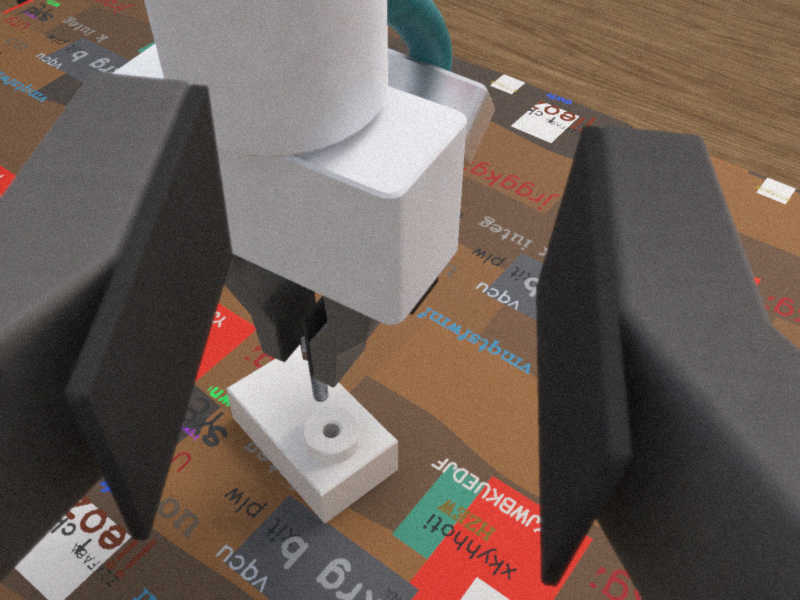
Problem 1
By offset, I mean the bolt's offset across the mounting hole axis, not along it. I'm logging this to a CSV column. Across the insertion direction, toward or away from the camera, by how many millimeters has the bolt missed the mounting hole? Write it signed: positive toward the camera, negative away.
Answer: -5
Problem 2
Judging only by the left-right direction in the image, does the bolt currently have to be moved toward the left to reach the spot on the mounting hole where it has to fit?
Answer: No
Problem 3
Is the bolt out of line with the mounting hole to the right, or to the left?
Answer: left
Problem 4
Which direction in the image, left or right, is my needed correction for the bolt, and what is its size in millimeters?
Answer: Right, 3 mm
